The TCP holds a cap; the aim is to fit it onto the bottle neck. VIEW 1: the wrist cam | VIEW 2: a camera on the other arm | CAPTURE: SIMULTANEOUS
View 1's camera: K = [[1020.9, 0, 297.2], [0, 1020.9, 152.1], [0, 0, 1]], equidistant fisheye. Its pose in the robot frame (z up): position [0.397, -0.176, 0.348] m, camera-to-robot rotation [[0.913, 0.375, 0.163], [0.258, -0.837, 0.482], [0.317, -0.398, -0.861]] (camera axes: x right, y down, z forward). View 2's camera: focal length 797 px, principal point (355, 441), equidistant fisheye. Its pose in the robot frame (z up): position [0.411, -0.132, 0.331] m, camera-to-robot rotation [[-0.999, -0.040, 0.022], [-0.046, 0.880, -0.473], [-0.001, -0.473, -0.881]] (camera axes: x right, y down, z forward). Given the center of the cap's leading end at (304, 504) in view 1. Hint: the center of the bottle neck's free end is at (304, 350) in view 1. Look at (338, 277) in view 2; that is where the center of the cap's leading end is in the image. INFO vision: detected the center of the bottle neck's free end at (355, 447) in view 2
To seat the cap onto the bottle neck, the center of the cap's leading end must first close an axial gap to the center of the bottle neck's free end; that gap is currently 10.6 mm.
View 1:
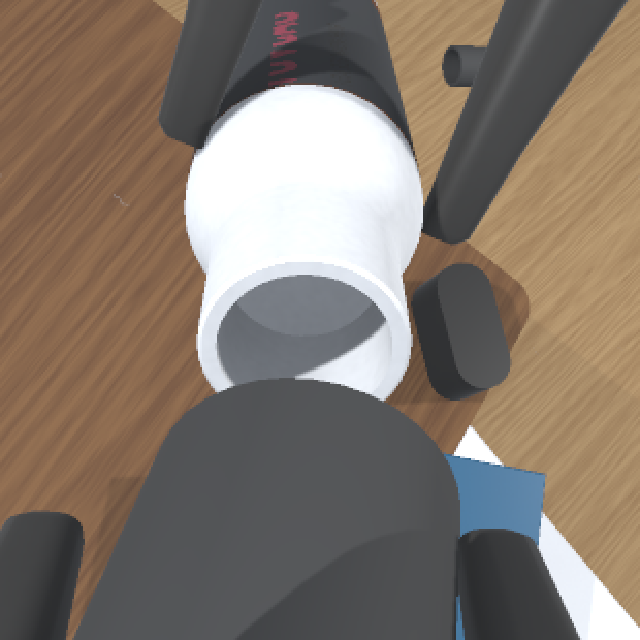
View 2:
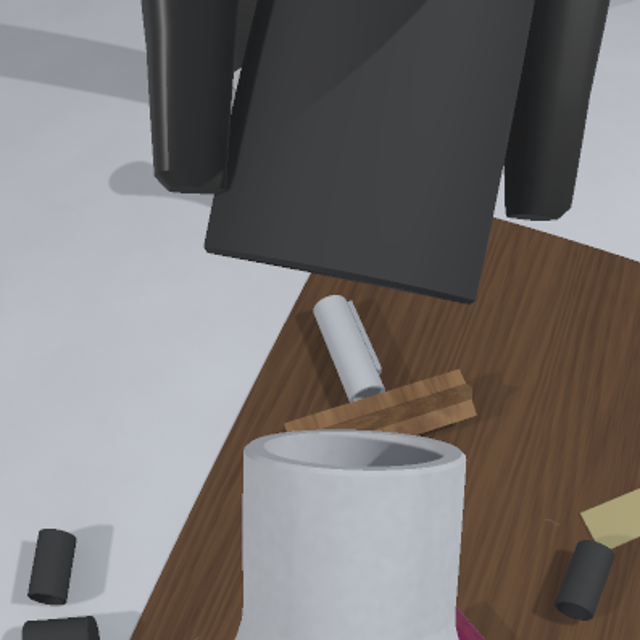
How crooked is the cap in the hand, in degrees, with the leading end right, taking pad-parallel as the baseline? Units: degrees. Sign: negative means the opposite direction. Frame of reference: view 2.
-8.5
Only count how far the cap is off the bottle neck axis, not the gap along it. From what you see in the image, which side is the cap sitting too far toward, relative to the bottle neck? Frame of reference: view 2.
The left
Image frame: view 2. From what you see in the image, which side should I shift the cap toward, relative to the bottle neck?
The right
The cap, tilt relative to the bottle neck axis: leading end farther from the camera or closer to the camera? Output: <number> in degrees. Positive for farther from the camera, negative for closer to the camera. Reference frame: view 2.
1.0
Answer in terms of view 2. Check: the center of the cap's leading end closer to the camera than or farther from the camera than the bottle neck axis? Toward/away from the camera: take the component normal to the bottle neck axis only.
farther
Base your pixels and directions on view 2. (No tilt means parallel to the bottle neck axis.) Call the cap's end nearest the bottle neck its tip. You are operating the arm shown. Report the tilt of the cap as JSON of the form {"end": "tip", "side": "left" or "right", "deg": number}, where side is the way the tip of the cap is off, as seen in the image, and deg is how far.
{"end": "tip", "side": "left", "deg": 9.3}
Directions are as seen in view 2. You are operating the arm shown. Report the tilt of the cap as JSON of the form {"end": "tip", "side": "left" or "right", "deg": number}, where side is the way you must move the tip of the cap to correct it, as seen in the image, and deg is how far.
{"end": "tip", "side": "right", "deg": 9.3}
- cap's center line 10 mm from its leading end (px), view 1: (276, 626)
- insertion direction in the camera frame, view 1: [0.01, -0.41, 0.91]
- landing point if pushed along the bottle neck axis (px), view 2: (333, 437)
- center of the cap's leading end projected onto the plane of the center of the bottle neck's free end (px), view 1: (304, 394)
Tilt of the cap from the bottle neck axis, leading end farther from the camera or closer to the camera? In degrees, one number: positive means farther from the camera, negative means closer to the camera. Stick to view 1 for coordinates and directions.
4.4
